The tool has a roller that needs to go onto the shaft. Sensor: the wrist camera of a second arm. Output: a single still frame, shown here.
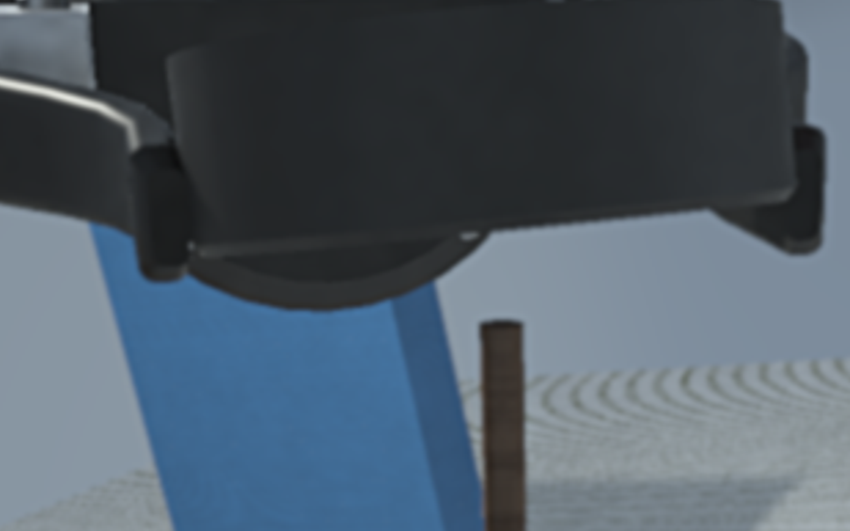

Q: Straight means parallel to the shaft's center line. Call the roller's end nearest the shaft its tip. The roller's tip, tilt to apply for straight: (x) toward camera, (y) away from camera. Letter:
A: y
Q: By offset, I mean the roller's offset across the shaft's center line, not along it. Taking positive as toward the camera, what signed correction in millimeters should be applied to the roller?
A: -7.4 mm
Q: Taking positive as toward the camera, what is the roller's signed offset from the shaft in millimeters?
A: +7.4 mm
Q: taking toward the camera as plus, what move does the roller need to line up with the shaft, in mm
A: -7.4 mm
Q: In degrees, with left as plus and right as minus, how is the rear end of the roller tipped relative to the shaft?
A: +5°
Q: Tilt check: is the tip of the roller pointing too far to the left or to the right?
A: right
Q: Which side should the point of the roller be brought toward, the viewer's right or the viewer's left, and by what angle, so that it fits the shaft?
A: The viewer's left, 5°
